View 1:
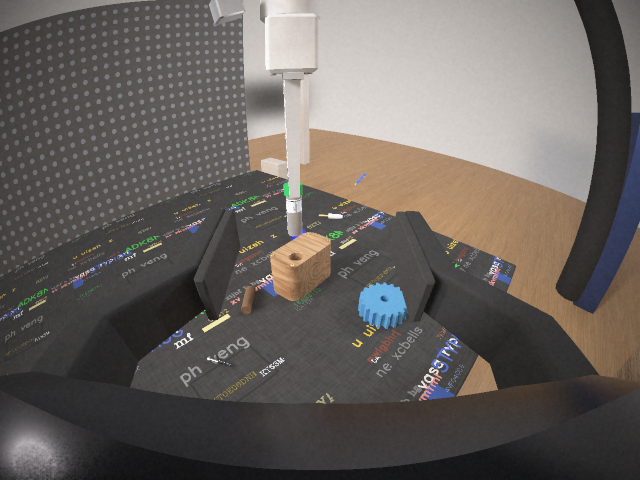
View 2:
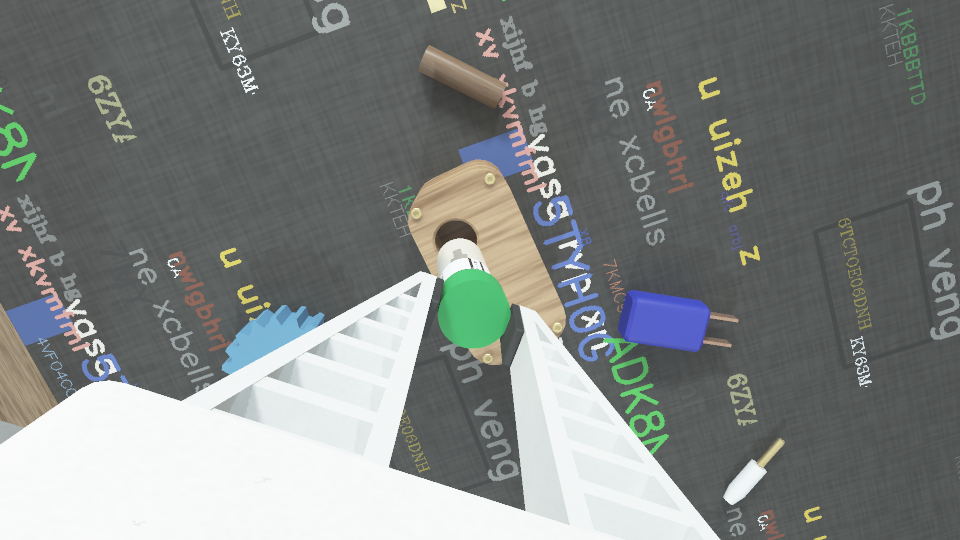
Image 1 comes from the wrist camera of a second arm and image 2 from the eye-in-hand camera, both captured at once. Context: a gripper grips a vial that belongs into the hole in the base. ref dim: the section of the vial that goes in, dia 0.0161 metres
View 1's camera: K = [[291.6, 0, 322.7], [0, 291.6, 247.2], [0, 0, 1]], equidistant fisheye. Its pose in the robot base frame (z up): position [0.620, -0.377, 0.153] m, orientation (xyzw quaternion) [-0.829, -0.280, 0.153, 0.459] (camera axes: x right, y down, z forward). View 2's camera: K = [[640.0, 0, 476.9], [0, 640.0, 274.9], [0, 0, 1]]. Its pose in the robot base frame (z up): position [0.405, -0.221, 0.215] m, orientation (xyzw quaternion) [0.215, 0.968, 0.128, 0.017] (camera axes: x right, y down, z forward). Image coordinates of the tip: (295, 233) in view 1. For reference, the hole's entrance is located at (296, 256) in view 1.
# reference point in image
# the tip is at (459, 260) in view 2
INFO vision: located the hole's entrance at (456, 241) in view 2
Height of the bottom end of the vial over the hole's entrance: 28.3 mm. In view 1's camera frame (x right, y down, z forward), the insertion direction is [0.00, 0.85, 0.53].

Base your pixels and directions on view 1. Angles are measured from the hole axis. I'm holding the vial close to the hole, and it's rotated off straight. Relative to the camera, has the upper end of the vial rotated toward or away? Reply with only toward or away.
away
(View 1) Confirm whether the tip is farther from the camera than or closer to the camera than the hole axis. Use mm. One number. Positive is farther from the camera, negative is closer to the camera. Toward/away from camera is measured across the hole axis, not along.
1.7
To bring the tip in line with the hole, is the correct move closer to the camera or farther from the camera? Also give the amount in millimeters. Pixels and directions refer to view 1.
1.7 mm closer
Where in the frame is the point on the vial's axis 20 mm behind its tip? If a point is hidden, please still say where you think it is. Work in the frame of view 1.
(294, 216)
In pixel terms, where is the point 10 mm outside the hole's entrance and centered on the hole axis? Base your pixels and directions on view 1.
(296, 248)
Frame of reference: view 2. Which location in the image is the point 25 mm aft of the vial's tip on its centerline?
(465, 281)
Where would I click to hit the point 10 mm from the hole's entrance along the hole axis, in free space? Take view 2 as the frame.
(455, 247)
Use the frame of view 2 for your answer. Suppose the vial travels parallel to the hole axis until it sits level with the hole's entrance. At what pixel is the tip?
(460, 243)
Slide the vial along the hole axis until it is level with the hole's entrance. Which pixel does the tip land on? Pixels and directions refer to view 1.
(296, 255)
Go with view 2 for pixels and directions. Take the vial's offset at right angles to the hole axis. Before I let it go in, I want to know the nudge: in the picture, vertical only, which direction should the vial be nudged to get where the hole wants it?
Up
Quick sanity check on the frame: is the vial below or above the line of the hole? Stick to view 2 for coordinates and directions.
Below
